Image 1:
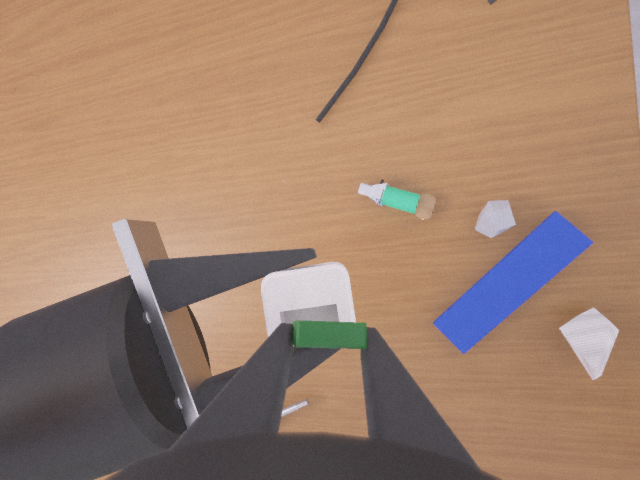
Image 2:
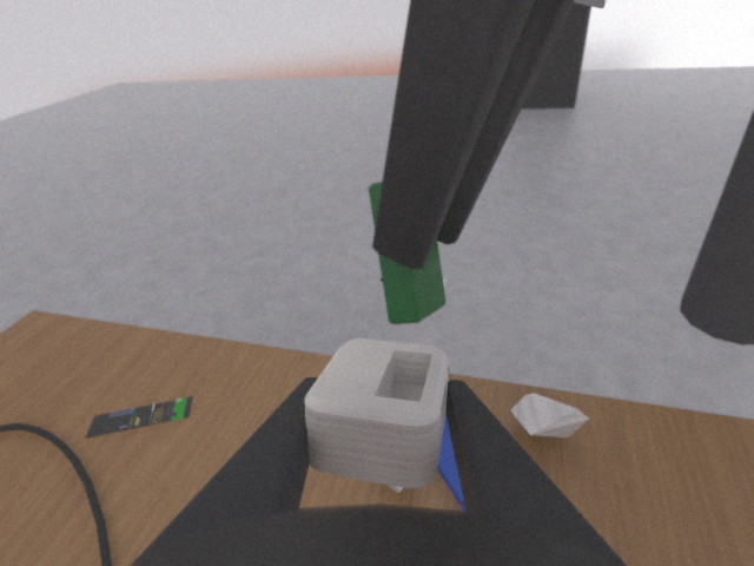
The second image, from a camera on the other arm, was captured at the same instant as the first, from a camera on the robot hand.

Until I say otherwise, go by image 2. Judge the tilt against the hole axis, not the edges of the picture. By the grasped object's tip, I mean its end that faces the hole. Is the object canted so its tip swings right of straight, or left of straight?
Right
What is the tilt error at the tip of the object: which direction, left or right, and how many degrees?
Right, 10°
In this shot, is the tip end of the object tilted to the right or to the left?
It's tilted to the right.
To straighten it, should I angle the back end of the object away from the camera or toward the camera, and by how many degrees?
Toward the camera, 12 degrees
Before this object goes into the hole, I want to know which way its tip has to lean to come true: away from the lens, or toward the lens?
Away from the lens
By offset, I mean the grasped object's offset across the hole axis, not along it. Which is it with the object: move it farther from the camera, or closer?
Move it closer to the camera, 3 mm.
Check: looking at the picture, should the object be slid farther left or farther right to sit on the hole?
Farther left
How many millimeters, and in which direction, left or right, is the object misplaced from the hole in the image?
3 mm, right
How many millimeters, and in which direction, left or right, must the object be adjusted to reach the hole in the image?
3 mm, left
